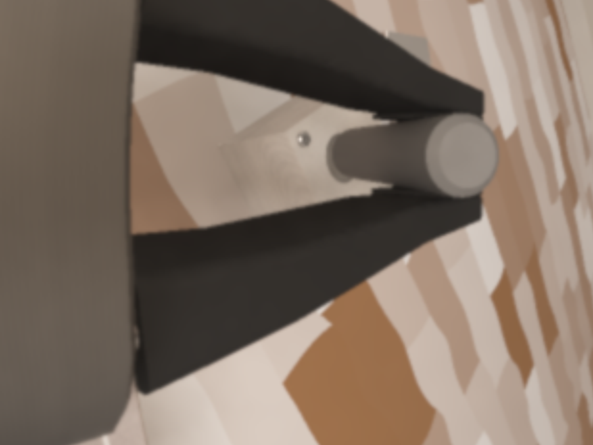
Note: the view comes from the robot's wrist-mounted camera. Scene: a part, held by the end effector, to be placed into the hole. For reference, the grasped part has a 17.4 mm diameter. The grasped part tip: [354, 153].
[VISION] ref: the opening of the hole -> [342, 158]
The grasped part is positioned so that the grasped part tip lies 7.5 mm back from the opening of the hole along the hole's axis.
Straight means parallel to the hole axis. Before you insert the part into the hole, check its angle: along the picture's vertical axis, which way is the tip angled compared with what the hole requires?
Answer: Up
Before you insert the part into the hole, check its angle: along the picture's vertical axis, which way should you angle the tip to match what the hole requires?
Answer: Down
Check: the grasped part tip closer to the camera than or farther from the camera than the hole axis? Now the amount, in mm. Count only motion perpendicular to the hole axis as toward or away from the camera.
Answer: 2.2 mm closer
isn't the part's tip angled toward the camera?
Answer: no
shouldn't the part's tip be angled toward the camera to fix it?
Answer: yes
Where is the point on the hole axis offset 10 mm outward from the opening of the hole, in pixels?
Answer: [364, 155]
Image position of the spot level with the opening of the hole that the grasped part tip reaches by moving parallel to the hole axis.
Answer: [338, 155]
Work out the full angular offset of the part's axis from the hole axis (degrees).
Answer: 35
